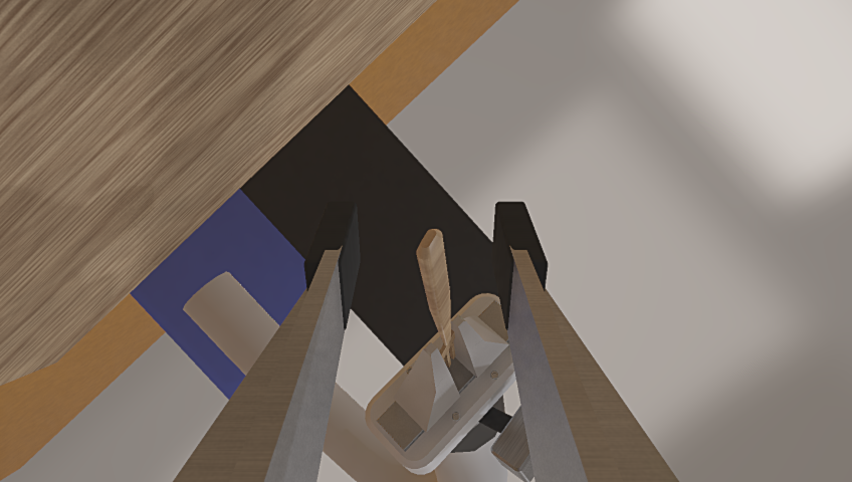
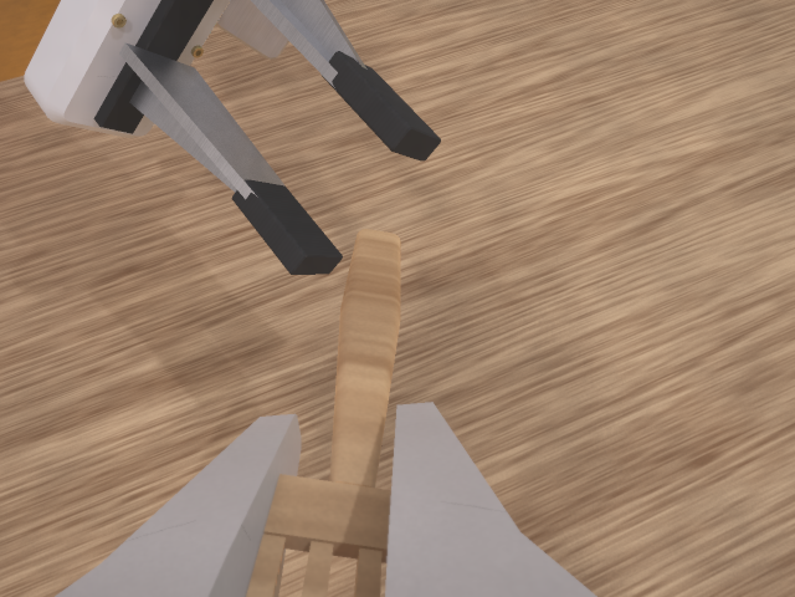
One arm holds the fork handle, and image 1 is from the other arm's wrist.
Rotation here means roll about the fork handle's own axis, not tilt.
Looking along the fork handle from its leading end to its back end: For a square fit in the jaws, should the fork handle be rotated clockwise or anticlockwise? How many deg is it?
16.0° clockwise
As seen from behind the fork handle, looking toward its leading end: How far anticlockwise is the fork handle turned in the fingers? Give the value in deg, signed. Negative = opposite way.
-16.0
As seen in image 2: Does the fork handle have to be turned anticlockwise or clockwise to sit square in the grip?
anticlockwise
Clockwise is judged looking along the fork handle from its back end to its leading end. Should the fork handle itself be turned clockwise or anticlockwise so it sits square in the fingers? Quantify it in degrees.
16.0° anticlockwise
